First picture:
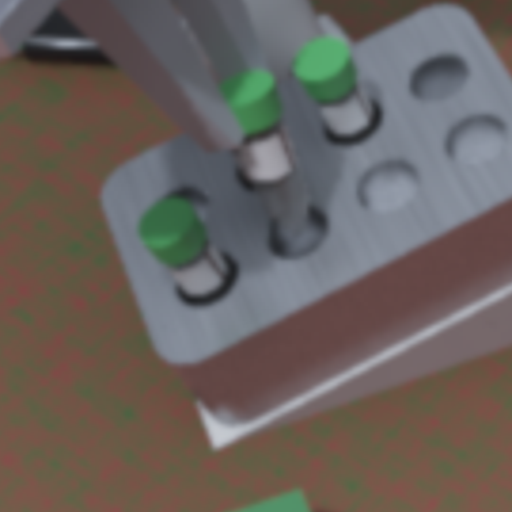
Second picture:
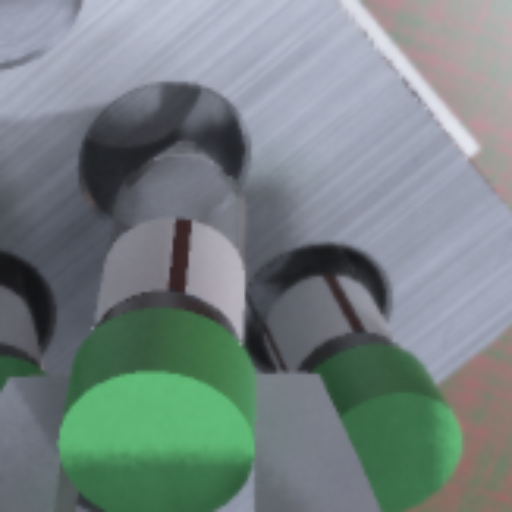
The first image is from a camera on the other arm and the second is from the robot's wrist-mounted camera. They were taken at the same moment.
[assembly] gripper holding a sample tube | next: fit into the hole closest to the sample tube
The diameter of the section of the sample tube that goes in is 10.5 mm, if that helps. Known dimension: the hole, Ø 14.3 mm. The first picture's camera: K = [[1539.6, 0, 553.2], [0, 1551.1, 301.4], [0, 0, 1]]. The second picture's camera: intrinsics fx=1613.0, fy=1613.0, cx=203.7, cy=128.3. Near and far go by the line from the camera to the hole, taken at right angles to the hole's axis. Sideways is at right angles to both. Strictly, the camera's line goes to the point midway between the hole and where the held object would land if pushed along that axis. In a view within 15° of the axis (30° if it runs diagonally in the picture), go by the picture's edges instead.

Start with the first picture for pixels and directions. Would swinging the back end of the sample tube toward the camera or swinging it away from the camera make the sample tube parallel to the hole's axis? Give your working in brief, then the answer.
Tip at [298, 232]
30 mm back along its center line: [255, 120]
If it were straight, that would be at [246, 146]
The difference has a component of 22.3 px away from the camera
At about 3.43 px/mm, that's 22.3 / 3.43 = 6.5 mm
Its back end leans asin(6.5 / 30) = 13° that way, so its tip points toward the camera
Final answer: toward
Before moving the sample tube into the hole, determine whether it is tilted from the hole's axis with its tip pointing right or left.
left
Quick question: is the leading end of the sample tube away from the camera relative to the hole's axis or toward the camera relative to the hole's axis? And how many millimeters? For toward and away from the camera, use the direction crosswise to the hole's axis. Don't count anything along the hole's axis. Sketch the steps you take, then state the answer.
The first picture: tip at [298, 232], hole at [297, 231]
The second picture: tip at [186, 153], hole at [165, 161]
Let g be the gap along the axis, d the offset away from the first picture's camera, and s the offset to the right in the first picture
s ≈ 0.1 mm
In the first picture it looks -0.3 mm out along the axis: 0.68 g + 0.74 d = -0.3
In the second picture it looks 1.9 mm across the axis (right is positive): -0.92 d - 0.39 s = 1.9
Solving: g = 1.9 mm, d = -2.1 mm
Final answer: toward, 2.1 mm
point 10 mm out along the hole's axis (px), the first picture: [280, 204]
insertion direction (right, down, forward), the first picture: [0.22, 0.54, 0.81]
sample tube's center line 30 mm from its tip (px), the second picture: [164, 373]
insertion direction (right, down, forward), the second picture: [-0.22, -0.44, 0.87]
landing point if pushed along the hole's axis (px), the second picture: [182, 144]
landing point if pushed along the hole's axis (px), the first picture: [301, 237]
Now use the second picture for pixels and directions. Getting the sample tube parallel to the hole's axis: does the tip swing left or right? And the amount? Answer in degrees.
left, 15°
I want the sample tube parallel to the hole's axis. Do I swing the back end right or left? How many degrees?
right, 15°
